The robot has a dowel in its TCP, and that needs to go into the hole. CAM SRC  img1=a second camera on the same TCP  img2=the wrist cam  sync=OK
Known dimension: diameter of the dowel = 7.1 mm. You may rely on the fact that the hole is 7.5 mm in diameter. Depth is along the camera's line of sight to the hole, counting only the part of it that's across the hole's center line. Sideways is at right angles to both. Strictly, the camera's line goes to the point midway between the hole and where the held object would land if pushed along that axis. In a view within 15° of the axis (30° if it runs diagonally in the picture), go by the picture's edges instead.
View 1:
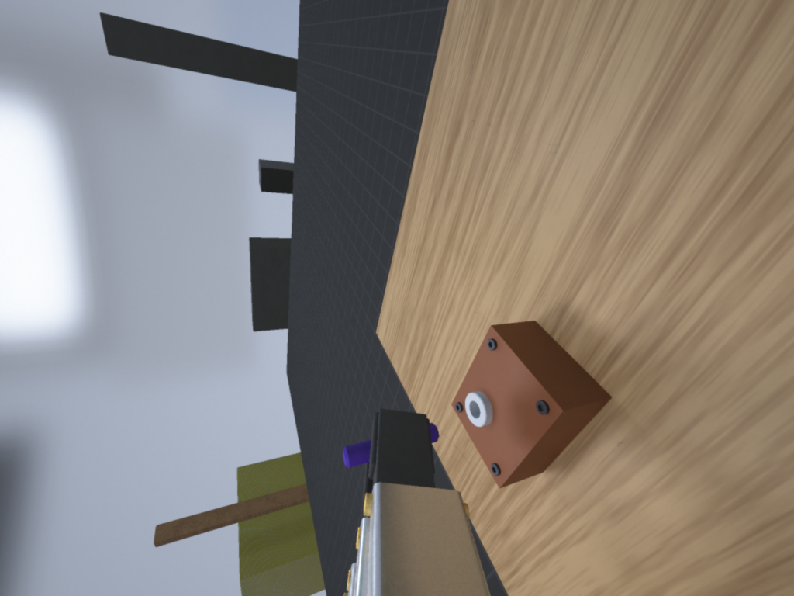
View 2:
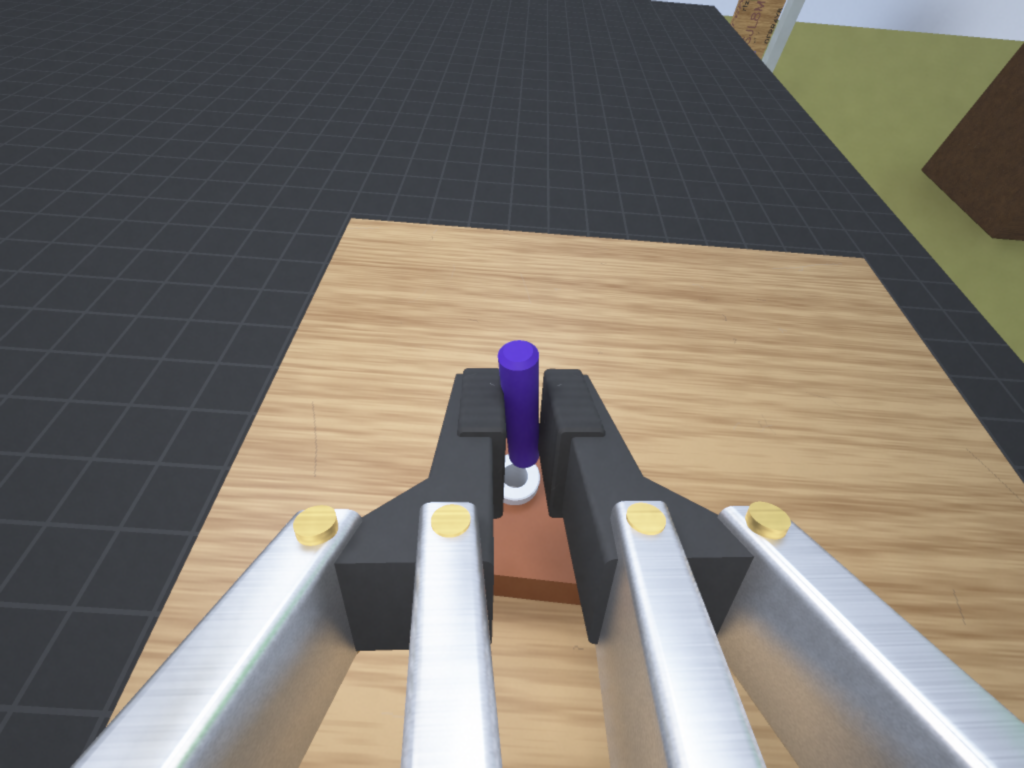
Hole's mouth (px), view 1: [474, 409]
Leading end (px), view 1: [436, 431]
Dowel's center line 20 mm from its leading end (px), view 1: [387, 445]
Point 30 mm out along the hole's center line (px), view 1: [412, 424]
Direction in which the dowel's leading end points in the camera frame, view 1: [0.93, -0.12, 0.34]
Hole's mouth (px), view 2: [515, 475]
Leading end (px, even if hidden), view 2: [524, 456]
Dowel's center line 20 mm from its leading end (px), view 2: [521, 406]
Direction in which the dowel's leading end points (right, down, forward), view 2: [0.05, 0.63, 0.78]
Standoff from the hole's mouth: 22.7 mm
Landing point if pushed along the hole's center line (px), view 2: [517, 495]
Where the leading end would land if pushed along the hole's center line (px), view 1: [483, 419]
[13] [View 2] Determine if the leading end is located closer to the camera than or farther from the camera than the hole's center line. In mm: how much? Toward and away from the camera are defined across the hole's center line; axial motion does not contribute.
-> 5.7 mm closer
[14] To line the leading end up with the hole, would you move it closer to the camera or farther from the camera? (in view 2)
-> Farther
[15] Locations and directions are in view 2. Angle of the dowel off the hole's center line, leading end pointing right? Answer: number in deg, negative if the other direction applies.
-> +6
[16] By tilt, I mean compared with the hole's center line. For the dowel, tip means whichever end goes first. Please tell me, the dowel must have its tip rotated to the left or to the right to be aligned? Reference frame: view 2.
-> To the left.
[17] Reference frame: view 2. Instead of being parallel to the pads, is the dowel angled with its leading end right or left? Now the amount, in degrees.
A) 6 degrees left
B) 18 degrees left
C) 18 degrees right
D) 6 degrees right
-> D
